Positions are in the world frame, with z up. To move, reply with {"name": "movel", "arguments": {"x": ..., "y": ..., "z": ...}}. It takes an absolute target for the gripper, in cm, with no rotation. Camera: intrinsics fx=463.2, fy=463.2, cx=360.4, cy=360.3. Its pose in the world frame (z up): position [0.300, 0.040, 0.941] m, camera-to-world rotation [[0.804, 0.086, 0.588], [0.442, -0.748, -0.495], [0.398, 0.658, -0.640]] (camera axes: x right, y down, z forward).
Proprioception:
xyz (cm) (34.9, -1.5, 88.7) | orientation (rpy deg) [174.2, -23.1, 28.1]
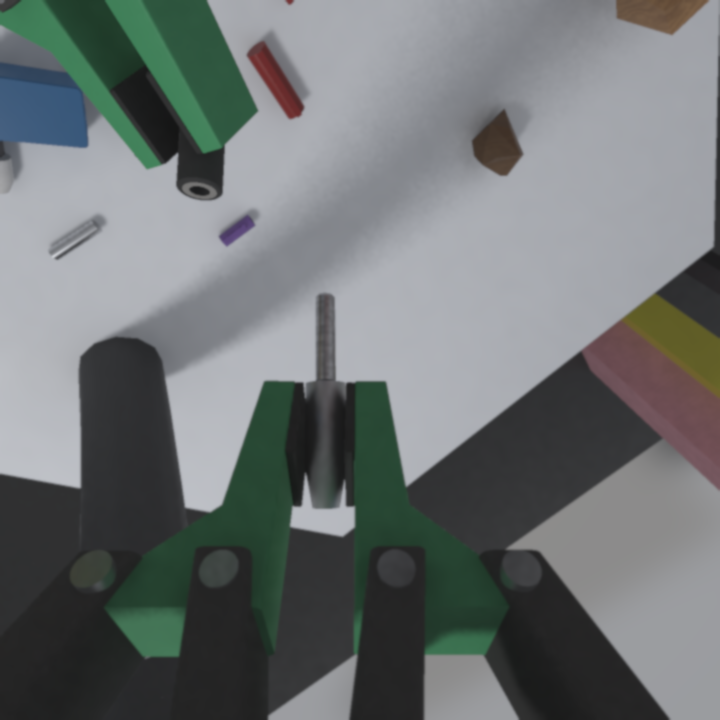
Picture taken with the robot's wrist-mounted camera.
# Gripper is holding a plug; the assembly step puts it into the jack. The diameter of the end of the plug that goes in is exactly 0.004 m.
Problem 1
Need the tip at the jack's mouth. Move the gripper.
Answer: {"name": "movel", "arguments": {"x": 33.0, "y": -1.4, "z": 85.3}}
